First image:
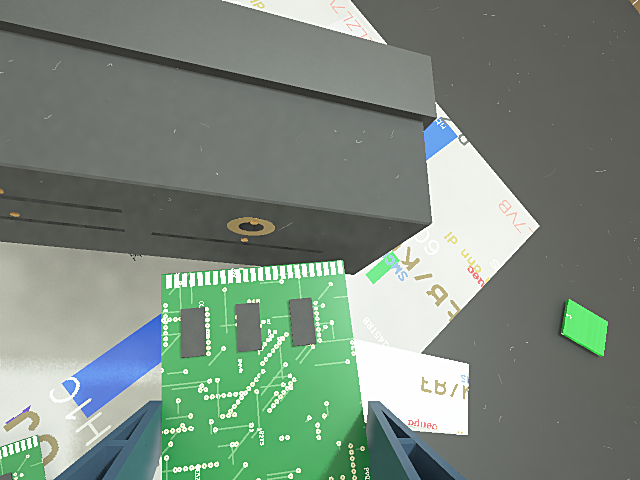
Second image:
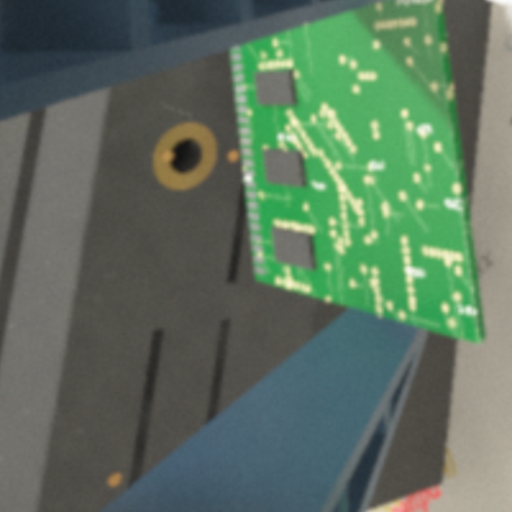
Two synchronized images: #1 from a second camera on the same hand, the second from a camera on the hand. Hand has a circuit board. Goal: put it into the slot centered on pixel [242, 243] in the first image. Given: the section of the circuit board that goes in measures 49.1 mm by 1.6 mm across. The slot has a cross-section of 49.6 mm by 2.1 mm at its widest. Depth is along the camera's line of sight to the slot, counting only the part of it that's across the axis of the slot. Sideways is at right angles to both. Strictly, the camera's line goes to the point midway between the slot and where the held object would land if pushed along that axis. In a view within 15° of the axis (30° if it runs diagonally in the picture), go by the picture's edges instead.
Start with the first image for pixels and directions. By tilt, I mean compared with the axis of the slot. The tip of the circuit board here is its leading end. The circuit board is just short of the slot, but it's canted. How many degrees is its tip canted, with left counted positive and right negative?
+7°
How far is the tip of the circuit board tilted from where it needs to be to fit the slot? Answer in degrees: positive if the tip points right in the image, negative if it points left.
-7°
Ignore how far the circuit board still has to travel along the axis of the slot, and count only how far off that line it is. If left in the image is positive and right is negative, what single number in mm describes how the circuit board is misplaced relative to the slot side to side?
-3.9 mm
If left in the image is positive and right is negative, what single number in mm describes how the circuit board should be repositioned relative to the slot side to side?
+3.9 mm
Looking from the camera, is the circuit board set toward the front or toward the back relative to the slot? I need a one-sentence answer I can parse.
It is set toward the front.
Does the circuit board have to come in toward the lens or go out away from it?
out
